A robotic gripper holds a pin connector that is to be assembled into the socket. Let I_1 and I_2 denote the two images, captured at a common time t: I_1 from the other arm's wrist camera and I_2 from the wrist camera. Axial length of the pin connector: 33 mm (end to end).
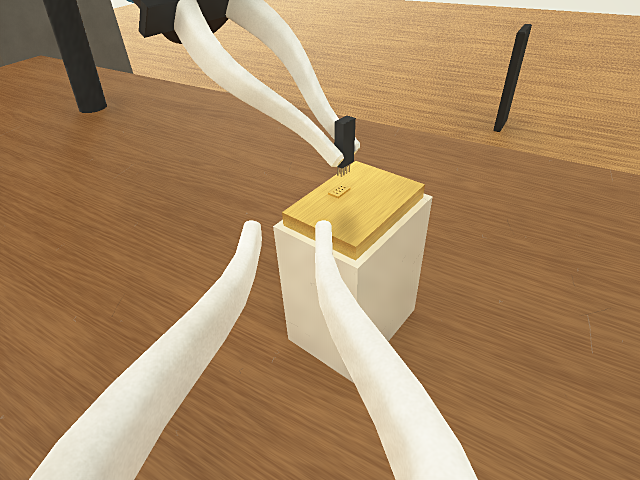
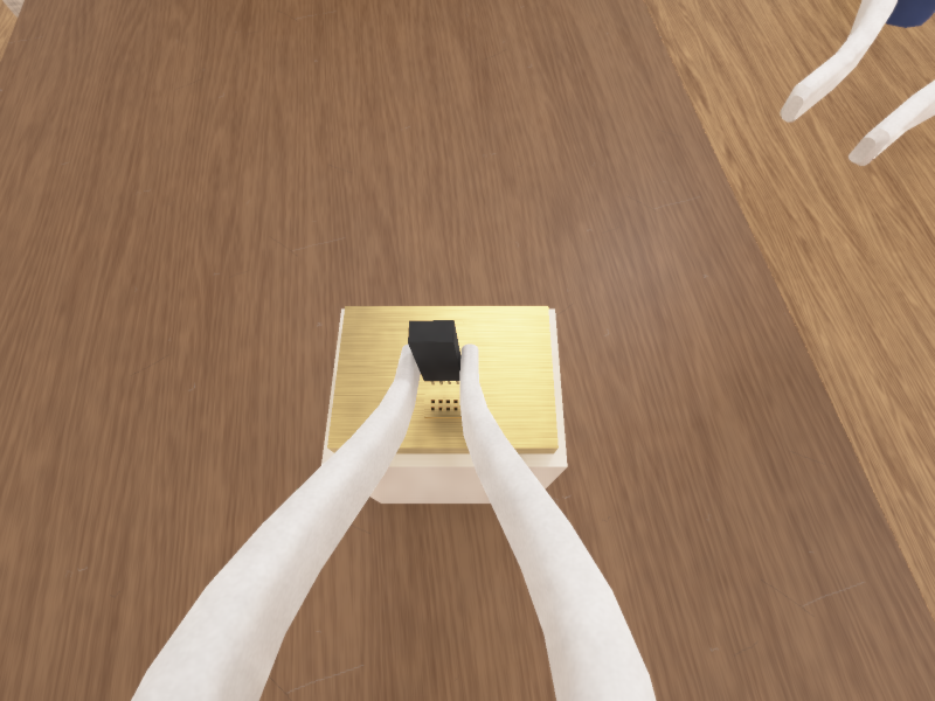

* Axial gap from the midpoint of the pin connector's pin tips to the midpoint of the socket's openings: 13.1 mm
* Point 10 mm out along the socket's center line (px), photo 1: (339, 175)
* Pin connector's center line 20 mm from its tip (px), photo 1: (344, 141)
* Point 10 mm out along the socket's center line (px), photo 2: (442, 395)
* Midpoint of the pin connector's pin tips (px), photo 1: (343, 173)
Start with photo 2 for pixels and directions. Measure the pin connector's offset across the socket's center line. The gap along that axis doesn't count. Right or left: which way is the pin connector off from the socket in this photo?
It's off to the right.
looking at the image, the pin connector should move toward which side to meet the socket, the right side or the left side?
the left side
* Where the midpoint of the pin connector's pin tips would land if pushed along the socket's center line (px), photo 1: (343, 192)
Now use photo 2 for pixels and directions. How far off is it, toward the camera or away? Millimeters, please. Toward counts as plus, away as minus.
-3.7 mm
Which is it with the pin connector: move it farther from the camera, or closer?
Move it closer to the camera, 3.7 mm.
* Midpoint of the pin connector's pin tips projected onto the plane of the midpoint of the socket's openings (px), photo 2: (447, 393)
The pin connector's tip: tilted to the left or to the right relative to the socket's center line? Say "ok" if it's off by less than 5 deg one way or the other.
ok
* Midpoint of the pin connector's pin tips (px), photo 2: (445, 379)
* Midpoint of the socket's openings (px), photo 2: (444, 405)
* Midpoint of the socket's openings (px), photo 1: (339, 189)
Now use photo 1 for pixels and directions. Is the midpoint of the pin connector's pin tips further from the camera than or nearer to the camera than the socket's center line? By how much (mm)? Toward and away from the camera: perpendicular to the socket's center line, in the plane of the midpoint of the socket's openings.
3.3 mm nearer
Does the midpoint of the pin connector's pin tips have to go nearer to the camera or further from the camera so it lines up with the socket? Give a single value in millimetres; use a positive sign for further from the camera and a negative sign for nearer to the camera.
+3.3
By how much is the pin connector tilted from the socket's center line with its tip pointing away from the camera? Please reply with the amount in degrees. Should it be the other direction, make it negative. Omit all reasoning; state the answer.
-2.4
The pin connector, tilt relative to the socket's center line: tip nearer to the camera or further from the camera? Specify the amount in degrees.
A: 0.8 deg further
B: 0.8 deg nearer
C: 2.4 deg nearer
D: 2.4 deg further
C
